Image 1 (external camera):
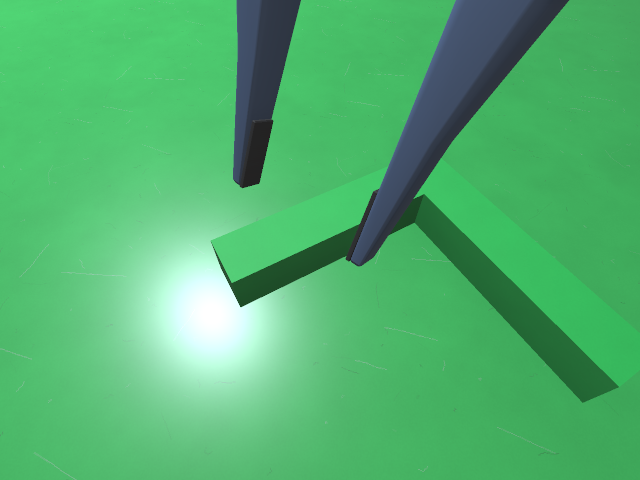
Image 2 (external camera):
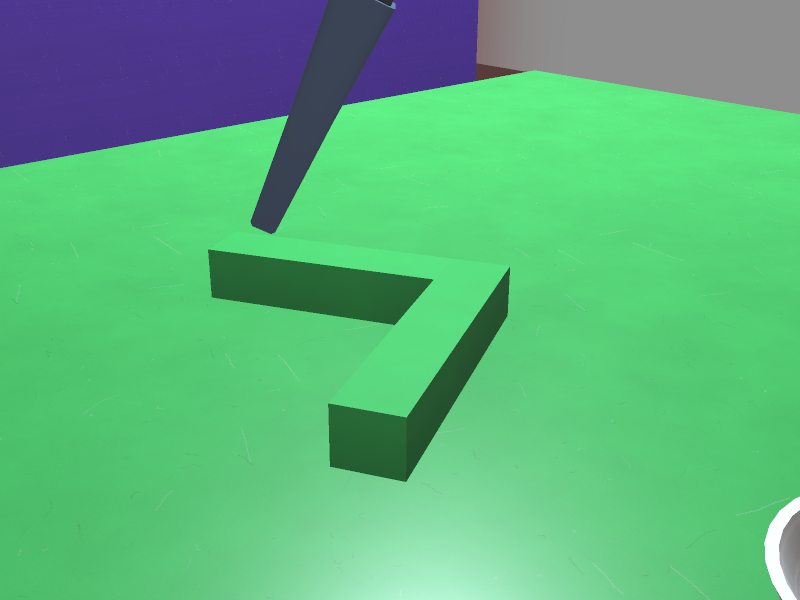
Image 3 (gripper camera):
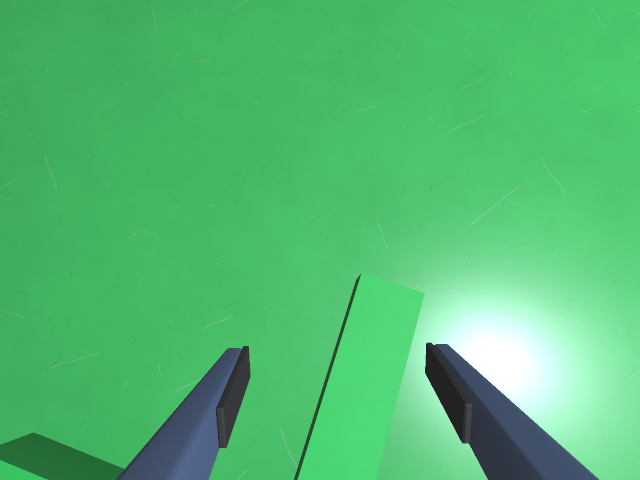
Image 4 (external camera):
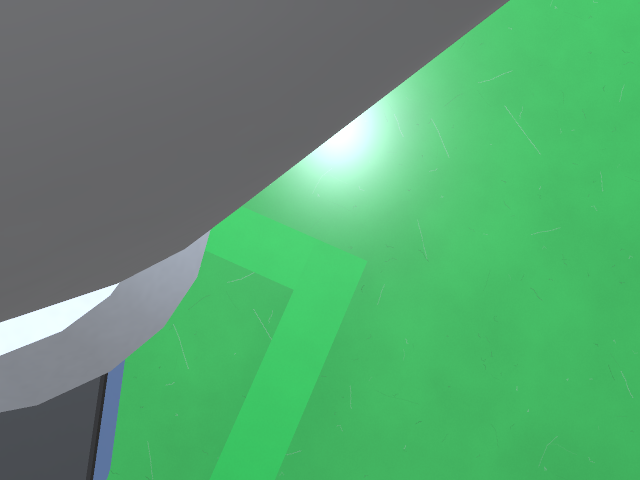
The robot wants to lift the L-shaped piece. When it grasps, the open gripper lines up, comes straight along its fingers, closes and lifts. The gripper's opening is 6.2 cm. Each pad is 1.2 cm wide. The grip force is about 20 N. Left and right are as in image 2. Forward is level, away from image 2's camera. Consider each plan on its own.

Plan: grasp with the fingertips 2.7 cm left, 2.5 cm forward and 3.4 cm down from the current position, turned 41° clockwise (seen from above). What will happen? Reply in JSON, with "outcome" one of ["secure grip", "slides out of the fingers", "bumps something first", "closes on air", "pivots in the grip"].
{"outcome": "pivots in the grip"}

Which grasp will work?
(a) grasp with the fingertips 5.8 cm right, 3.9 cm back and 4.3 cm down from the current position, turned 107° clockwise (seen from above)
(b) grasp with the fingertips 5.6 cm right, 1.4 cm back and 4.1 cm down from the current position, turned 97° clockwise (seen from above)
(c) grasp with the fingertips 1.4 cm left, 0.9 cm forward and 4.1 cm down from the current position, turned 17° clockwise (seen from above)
(c)

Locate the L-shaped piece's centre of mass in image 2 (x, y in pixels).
[383, 316]

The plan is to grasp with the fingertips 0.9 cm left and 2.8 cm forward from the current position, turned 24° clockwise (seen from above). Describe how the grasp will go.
The fingers miss it, and close on air.

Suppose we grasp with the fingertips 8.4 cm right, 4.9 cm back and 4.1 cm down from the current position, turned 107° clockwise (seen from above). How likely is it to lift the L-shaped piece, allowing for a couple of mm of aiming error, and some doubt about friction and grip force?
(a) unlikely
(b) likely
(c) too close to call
b

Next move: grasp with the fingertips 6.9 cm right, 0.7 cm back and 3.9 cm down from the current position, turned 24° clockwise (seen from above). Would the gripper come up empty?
No.

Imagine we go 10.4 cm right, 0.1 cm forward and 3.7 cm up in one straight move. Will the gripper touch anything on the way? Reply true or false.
false

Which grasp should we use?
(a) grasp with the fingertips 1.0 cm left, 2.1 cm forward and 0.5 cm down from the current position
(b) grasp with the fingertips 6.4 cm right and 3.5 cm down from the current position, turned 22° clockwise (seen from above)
(b)

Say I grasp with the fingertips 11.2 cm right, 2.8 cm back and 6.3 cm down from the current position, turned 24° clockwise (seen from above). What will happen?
A finger hits the table on the way in.

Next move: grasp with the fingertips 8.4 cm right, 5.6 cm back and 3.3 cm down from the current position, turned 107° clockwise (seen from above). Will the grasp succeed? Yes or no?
Yes

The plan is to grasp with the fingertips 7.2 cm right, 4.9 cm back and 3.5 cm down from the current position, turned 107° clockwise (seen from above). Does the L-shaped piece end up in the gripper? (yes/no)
yes
